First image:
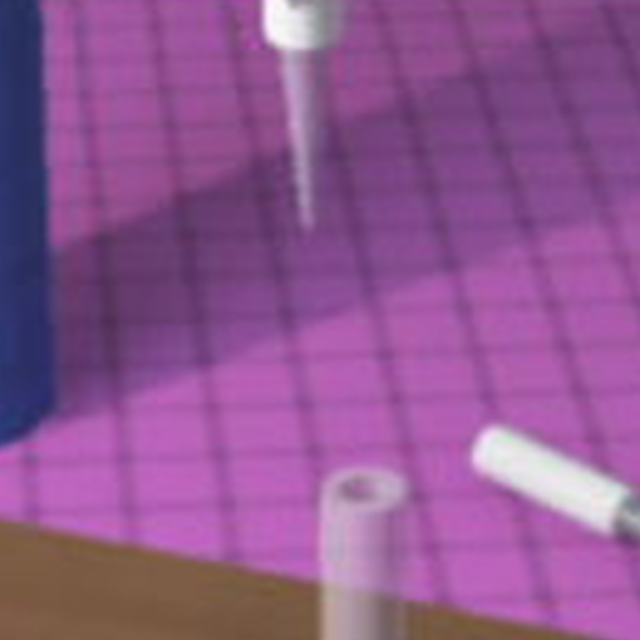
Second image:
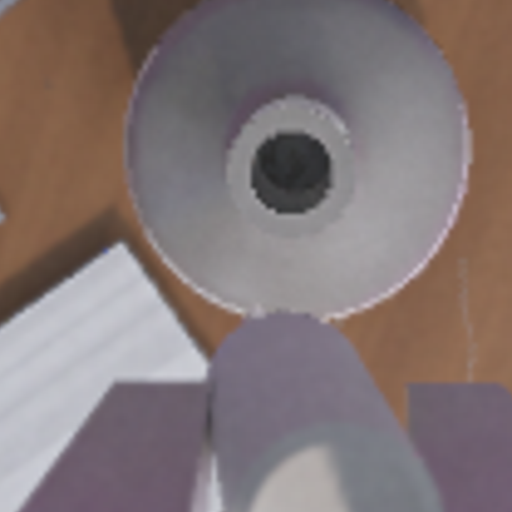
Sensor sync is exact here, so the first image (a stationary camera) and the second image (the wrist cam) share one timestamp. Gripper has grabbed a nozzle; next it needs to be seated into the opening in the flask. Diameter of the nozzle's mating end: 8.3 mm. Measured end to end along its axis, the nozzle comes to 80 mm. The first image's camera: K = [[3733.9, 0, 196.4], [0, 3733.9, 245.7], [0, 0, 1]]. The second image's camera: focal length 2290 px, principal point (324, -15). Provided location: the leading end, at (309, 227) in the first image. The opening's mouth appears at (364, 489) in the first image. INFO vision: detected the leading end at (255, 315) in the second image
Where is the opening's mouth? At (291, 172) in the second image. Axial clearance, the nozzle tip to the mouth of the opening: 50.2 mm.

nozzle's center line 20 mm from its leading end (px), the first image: (307, 125)
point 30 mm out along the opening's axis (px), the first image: (366, 339)
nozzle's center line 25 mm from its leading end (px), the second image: (273, 363)
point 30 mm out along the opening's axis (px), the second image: (288, 191)
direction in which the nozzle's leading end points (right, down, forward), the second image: [-0.09, -0.01, 1.00]
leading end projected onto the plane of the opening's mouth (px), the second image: (267, 260)
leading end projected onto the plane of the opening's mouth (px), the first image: (308, 481)
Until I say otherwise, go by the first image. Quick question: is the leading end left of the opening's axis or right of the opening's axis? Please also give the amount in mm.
10 mm left
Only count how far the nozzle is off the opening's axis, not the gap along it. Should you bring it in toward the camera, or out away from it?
In toward the camera
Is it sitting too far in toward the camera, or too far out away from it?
Too far out away from it
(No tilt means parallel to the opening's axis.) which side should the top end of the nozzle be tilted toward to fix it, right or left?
right
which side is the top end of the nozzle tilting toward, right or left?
left
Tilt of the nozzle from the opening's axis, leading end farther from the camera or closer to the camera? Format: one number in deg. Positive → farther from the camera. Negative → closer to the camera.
5
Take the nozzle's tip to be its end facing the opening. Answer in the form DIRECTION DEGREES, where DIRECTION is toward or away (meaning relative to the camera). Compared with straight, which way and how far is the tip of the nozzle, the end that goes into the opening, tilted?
away 5
